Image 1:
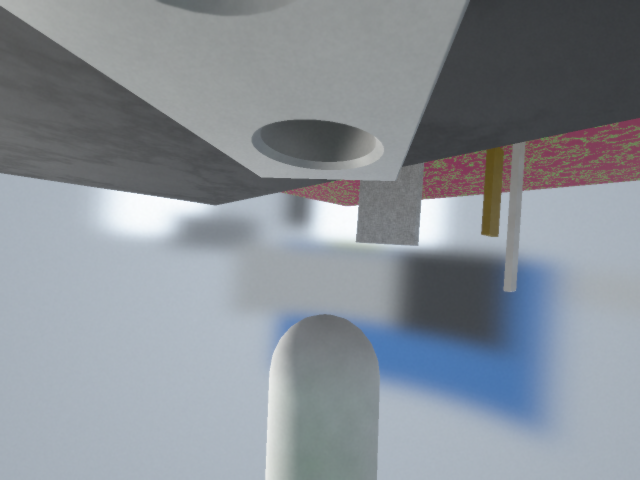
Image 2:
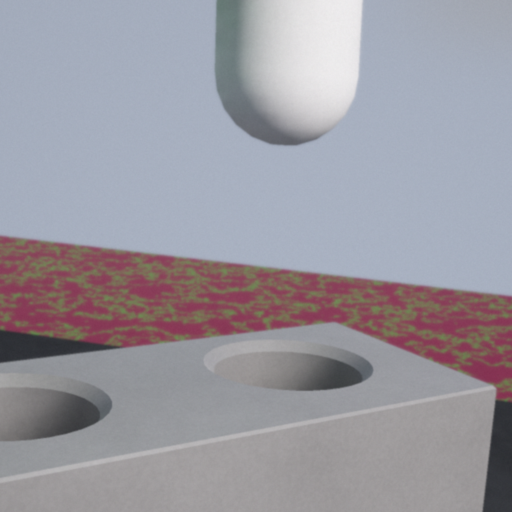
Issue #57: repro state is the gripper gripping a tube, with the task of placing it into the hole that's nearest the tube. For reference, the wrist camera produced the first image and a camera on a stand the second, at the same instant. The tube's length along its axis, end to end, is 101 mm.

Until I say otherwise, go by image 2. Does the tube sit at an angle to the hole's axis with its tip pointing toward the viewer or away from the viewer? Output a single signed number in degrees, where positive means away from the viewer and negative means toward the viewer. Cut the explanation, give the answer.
-2
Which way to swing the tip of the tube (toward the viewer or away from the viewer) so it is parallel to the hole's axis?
Away
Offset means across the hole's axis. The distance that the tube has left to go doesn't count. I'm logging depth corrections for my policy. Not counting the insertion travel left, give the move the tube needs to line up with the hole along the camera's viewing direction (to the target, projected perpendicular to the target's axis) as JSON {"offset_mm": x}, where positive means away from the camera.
{"offset_mm": -4.3}
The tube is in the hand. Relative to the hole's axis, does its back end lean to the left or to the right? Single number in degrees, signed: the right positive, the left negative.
-1
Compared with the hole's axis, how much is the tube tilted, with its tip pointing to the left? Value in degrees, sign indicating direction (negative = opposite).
-1
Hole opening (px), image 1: (317, 150)
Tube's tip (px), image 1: (326, 317)
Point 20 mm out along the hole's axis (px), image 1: (312, 226)
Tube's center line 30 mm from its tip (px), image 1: (322, 436)
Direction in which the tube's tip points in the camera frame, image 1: [0.03, -1.00, 0.02]
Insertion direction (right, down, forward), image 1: [0.08, -1.00, 0.02]
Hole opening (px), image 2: (288, 363)
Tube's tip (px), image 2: (283, 144)
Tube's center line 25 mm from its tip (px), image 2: (289, 10)
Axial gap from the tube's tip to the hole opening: 42.8 mm
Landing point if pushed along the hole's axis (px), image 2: (271, 356)
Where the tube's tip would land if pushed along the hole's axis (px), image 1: (338, 150)
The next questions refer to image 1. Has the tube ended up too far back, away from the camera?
No
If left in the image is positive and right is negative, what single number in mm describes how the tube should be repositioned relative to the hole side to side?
+5.5 mm
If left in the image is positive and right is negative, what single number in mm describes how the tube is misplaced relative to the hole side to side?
-5.5 mm
